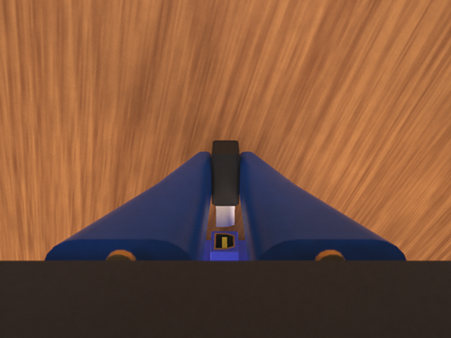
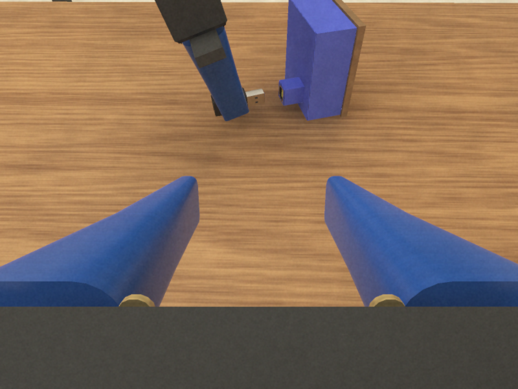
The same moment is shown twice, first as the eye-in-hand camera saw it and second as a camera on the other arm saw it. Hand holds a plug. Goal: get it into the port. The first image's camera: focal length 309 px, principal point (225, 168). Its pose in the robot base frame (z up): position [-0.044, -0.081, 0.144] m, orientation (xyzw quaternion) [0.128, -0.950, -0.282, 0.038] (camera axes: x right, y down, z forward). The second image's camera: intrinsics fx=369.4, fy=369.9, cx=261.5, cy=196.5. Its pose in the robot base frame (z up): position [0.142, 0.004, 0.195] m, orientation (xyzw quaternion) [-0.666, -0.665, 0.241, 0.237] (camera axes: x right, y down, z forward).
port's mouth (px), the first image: (224, 241)
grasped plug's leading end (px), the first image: (225, 220)
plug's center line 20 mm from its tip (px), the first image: (225, 180)
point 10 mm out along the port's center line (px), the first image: (224, 224)
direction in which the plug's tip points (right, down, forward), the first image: [0.00, 0.87, 0.50]
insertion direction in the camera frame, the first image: [0.00, 0.84, 0.54]
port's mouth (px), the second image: (281, 93)
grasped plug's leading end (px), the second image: (263, 95)
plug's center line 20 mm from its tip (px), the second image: (234, 101)
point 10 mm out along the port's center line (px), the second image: (266, 95)
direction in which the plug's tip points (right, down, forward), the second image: [0.96, -0.24, 0.12]
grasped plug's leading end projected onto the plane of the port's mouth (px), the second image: (281, 92)
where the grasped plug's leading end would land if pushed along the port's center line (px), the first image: (225, 241)
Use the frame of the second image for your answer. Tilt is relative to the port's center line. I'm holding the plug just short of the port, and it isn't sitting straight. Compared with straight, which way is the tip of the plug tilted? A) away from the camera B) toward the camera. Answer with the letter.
B
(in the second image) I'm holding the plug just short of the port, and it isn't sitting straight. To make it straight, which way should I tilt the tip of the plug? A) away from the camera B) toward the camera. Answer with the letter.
A
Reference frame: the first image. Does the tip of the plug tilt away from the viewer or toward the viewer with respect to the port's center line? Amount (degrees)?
toward, 3°
